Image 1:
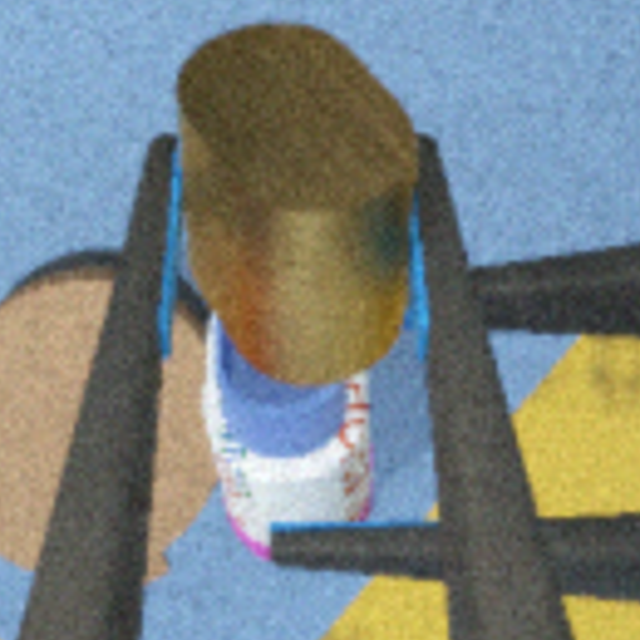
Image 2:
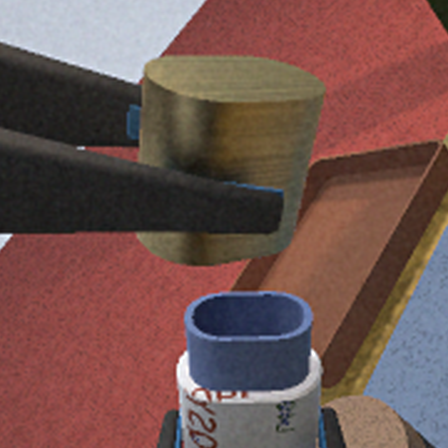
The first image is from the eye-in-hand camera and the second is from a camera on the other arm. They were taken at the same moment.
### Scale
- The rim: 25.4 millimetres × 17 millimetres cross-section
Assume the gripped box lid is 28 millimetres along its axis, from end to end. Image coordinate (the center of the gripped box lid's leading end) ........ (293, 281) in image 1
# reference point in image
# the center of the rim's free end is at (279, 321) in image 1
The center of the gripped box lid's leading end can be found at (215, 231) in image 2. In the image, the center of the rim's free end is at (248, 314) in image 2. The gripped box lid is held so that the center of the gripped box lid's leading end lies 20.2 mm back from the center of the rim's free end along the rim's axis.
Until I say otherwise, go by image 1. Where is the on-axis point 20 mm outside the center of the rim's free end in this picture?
(267, 240)

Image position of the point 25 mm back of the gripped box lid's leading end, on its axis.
(293, 126)

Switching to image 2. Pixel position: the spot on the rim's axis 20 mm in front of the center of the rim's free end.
(246, 224)

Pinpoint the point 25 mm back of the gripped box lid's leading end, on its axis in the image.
(235, 92)

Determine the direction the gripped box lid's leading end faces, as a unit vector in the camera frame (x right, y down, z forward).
[-0.15, 0.80, 0.58]

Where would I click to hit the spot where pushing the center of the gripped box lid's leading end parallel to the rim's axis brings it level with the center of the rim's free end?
(220, 324)

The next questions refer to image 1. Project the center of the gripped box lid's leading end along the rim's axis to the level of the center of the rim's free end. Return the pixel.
(303, 361)

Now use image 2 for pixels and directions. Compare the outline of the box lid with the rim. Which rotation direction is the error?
Counterclockwise

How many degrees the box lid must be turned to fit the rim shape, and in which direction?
30° clockwise

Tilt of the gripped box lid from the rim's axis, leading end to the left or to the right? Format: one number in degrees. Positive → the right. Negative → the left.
-10

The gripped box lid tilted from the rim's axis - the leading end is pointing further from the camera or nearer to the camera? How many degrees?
Further, 4°

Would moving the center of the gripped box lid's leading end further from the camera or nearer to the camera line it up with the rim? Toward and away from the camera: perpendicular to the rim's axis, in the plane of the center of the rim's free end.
Further

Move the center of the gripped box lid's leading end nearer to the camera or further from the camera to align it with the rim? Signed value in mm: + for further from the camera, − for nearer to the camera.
+2.9

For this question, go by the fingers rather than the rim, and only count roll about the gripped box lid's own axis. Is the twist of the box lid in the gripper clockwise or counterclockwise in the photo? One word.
counterclockwise
